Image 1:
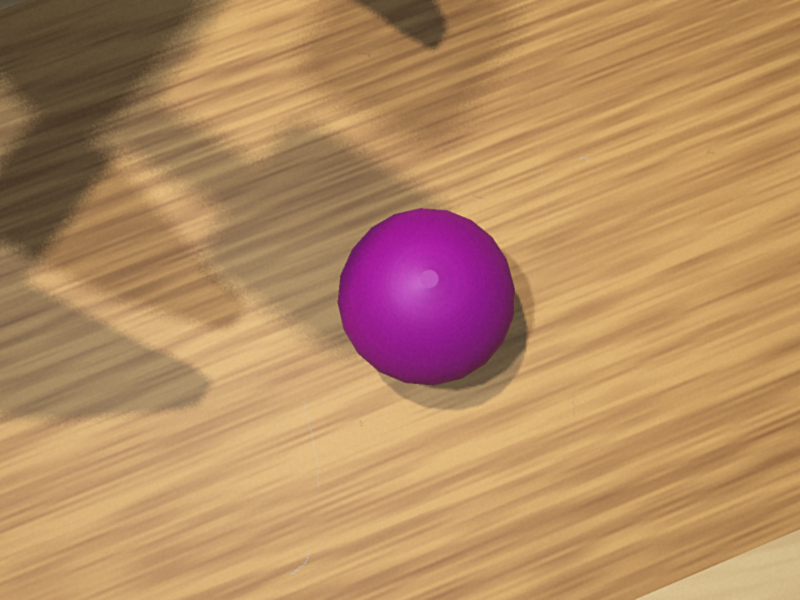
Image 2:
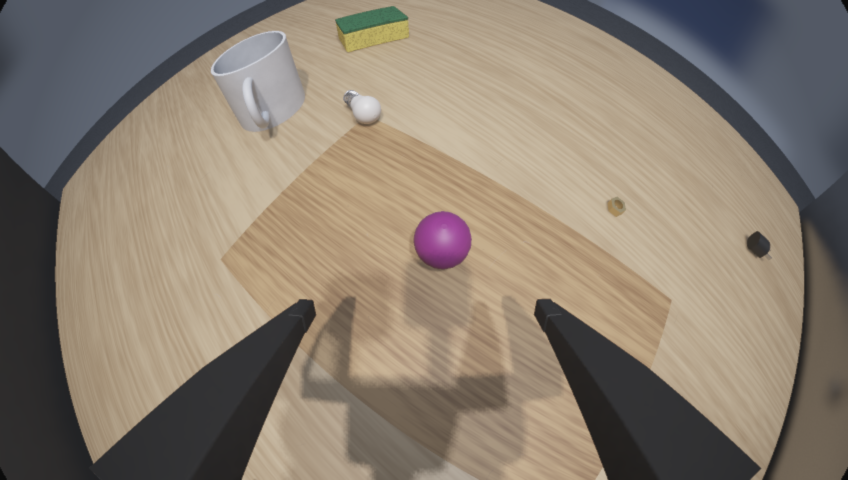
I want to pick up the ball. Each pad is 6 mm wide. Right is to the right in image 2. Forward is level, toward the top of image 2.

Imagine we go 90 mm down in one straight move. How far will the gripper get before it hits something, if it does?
About 78 mm
